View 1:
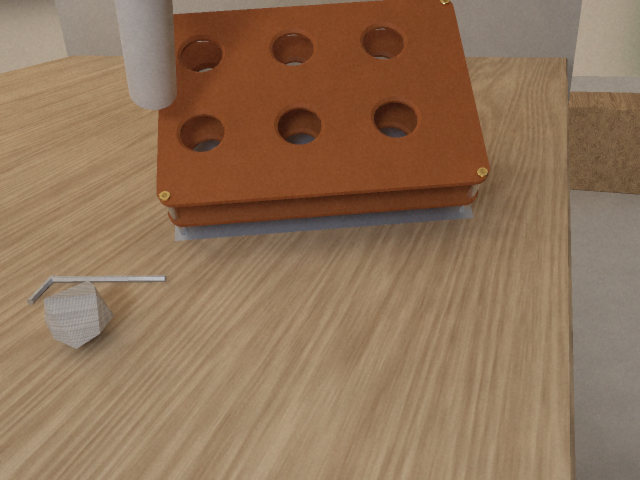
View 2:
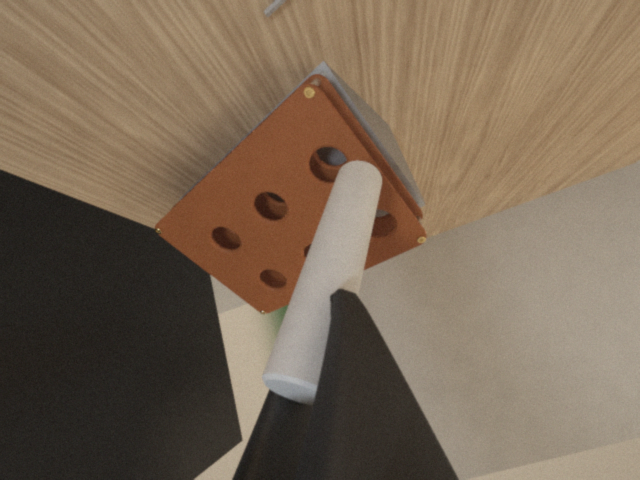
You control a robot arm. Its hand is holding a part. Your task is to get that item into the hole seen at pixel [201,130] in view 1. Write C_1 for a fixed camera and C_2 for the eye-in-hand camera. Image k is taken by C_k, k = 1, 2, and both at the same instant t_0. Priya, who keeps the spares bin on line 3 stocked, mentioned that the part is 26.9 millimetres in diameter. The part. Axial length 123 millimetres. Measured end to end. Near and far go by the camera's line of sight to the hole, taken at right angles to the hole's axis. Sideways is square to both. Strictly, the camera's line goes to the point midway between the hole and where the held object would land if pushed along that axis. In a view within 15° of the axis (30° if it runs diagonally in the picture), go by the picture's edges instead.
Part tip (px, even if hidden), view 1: (153, 92)
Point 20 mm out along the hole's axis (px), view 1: (195, 112)
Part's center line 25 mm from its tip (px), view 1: (150, 62)
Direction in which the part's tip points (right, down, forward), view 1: [-0.18, 0.45, 0.88]
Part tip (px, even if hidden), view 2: (359, 178)
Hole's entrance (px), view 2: (327, 167)
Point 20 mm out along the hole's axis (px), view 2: (323, 180)
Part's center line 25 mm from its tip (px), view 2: (351, 206)
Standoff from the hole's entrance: 28.6 mm
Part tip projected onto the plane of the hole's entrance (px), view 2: (362, 158)
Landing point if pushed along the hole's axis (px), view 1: (165, 121)
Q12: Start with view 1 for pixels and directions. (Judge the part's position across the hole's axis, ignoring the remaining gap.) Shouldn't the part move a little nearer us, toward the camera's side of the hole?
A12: Yes
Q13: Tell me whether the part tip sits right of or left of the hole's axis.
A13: Left
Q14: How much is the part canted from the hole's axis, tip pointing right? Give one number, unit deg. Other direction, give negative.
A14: -11
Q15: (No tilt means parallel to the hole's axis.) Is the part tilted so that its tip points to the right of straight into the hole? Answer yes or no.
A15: no
